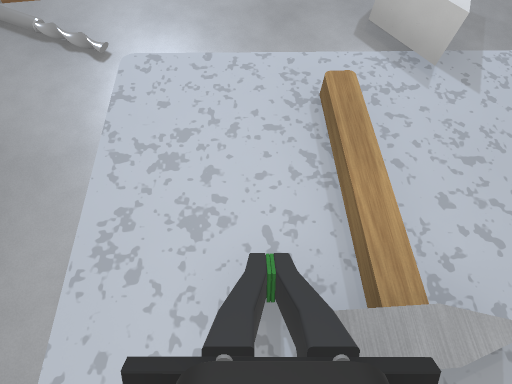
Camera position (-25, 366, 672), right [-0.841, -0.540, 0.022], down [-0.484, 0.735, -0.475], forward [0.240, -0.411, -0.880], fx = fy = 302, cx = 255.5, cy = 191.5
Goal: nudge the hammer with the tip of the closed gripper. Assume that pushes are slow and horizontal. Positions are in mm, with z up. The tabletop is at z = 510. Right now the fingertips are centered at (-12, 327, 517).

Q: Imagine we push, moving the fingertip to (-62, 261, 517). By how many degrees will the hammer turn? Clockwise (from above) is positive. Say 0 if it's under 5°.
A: 45
